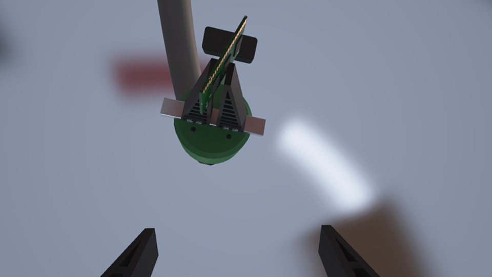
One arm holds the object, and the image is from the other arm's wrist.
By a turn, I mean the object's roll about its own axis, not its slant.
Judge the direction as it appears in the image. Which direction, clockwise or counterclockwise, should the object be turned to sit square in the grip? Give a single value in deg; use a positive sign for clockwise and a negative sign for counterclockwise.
-16.9
